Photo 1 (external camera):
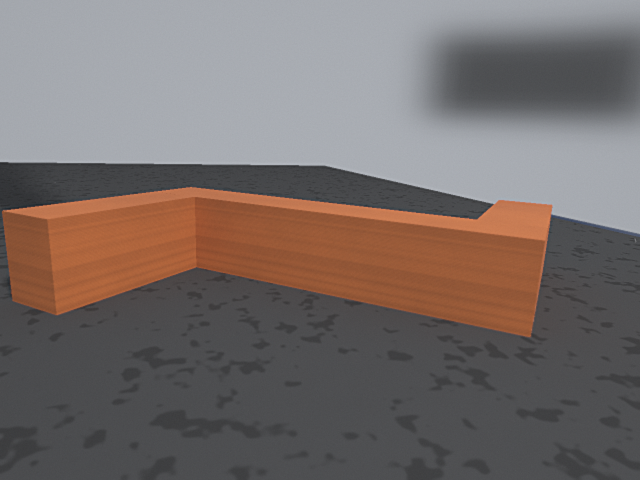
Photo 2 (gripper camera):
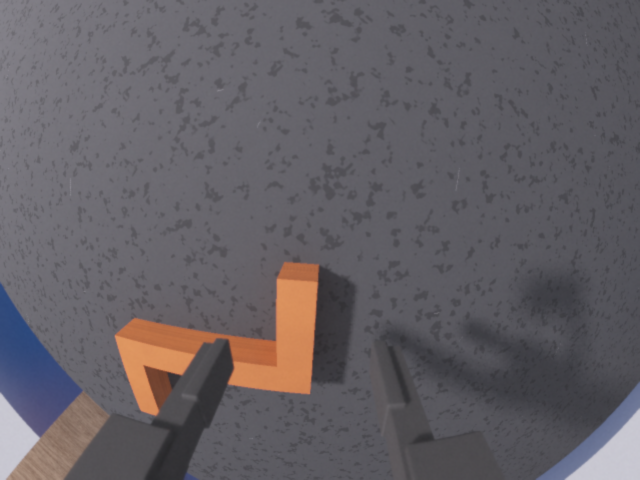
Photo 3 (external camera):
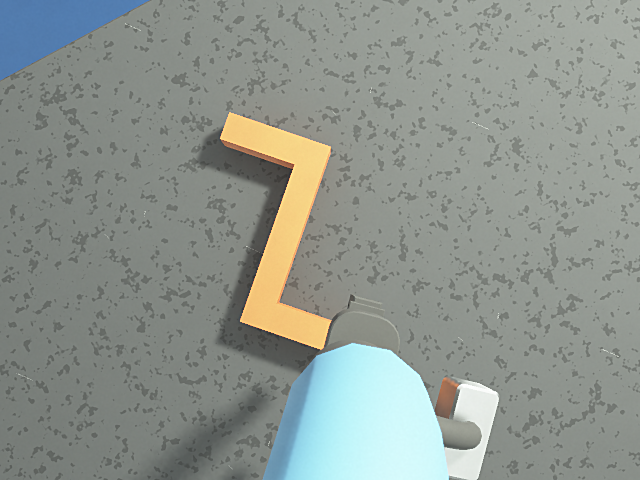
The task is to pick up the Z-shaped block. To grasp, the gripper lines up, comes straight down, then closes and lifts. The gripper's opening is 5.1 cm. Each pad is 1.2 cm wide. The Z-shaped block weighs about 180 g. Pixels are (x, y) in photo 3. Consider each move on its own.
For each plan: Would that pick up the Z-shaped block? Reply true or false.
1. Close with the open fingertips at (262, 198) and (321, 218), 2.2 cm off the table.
true
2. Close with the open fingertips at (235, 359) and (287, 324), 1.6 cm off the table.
false
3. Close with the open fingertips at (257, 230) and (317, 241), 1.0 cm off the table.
true
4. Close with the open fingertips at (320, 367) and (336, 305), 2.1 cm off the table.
true
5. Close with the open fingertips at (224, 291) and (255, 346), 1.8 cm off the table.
false
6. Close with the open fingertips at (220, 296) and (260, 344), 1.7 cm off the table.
false
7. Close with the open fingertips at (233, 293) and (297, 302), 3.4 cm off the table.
false
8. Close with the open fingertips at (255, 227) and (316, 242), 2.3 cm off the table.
true
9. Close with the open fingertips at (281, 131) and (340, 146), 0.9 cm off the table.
false
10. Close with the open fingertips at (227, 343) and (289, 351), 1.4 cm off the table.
false
